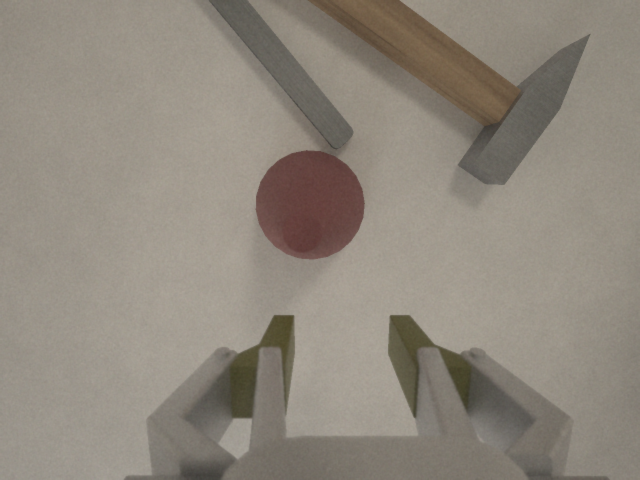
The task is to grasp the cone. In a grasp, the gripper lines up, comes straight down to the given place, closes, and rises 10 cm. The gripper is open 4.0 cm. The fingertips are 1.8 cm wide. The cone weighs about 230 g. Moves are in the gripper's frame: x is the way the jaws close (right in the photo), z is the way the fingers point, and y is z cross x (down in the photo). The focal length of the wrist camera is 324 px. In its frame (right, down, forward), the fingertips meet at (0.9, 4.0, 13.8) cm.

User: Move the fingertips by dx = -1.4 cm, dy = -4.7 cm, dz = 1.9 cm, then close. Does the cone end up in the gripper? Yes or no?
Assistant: Yes

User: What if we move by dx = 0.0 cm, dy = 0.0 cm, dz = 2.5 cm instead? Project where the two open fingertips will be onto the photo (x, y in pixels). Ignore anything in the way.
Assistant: (298, 311) and (378, 311)

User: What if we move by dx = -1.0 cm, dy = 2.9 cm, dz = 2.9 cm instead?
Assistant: (280, 358) and (355, 359)

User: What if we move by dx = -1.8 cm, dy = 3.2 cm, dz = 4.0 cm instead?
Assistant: (269, 354) and (340, 354)

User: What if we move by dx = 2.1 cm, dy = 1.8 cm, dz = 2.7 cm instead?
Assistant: (340, 342) and (417, 342)
